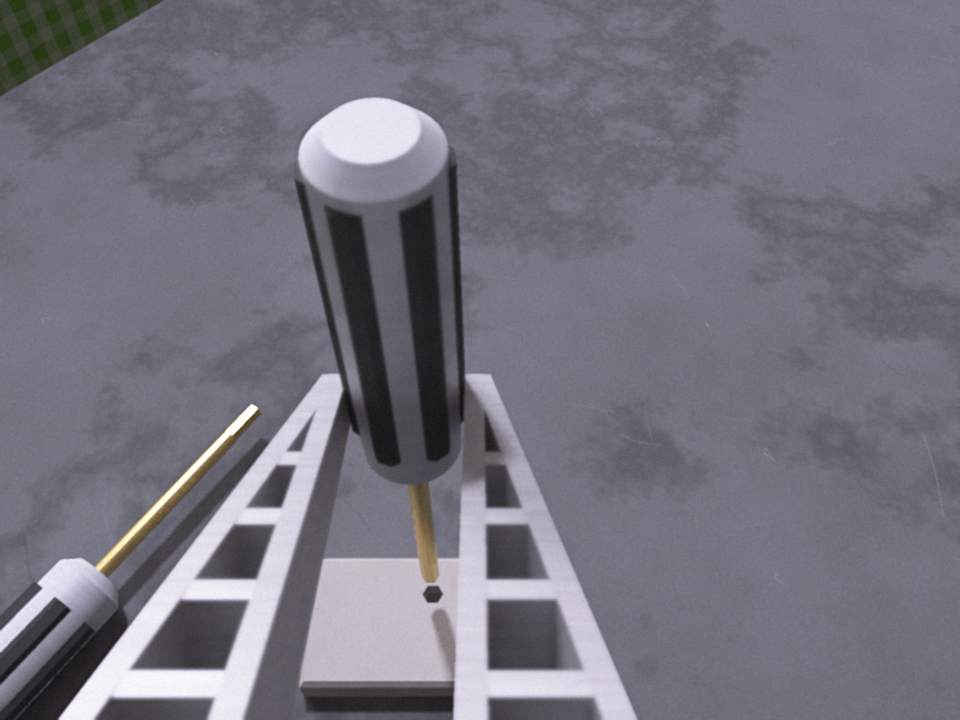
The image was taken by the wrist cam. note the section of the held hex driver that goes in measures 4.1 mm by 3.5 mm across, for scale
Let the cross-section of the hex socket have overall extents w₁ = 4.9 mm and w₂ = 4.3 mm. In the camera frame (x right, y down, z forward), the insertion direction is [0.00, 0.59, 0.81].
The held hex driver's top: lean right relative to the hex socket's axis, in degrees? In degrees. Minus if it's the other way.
0
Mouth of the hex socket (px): [432, 594]
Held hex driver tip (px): [430, 576]
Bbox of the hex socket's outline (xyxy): [422, 585, 442, 602]
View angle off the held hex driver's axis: 23 degrees
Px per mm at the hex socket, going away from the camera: 4.1
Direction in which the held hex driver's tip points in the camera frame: [0.01, 0.59, 0.81]
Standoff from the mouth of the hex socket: 10.4 mm
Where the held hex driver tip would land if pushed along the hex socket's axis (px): [432, 593]
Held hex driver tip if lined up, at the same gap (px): [430, 576]
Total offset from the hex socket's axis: 0.1 mm
